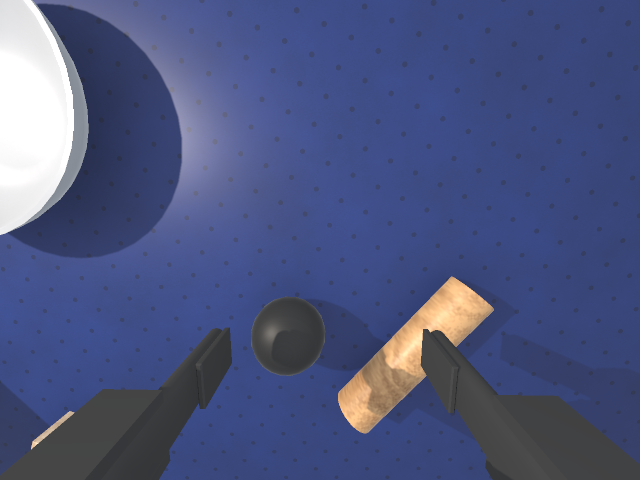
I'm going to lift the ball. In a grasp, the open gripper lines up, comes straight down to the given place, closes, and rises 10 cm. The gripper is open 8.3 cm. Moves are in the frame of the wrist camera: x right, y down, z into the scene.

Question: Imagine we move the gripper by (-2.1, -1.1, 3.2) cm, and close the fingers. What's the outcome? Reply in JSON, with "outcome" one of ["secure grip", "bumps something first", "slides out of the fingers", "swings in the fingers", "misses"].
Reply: {"outcome": "slides out of the fingers"}

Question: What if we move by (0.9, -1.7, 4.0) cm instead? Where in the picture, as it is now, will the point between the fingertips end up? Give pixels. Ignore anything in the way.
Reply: (338, 288)

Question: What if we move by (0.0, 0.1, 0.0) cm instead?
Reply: (325, 349)

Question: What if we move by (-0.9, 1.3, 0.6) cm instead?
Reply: (304, 369)

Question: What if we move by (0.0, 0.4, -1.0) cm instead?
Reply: (326, 367)
